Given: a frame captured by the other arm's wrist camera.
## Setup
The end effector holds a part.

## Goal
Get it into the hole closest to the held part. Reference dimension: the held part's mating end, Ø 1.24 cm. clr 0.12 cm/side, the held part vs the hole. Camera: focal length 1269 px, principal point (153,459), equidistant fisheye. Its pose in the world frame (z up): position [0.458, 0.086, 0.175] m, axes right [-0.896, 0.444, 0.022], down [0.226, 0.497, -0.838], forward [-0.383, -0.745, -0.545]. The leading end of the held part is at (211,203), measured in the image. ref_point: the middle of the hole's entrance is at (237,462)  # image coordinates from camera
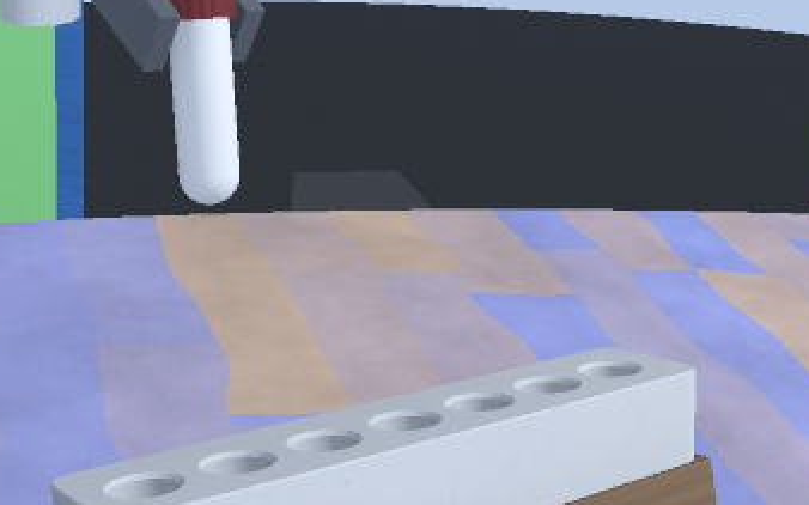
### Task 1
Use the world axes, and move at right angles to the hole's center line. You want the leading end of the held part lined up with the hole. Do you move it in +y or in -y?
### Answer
+y
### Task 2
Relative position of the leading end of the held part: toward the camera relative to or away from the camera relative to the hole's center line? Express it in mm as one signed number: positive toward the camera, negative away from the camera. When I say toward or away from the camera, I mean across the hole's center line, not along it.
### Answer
-3.7
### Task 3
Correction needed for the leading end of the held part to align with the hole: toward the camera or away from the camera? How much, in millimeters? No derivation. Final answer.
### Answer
Toward, 3.7 mm
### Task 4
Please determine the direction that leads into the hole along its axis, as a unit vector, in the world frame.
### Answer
[0.01, 0.31, -0.95]
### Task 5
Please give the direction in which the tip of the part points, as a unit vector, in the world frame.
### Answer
[0.02, 0.26, -0.97]
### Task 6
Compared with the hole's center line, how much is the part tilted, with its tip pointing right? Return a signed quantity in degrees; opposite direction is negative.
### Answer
-2
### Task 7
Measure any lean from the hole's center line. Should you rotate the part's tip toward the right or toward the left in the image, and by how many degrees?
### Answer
Toward the right, 2°
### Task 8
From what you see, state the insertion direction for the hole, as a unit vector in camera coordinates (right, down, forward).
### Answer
[0.11, 0.95, 0.29]
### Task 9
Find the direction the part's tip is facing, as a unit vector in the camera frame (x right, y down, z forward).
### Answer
[0.08, 0.94, 0.33]
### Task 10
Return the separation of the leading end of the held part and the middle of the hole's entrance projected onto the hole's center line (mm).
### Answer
54.3 mm
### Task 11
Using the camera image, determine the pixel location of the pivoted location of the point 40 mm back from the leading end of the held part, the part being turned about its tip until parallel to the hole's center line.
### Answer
(190,9)
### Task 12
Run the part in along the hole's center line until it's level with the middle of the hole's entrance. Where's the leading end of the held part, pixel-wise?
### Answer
(237,456)
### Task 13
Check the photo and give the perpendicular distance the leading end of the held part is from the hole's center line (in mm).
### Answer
3.7 mm
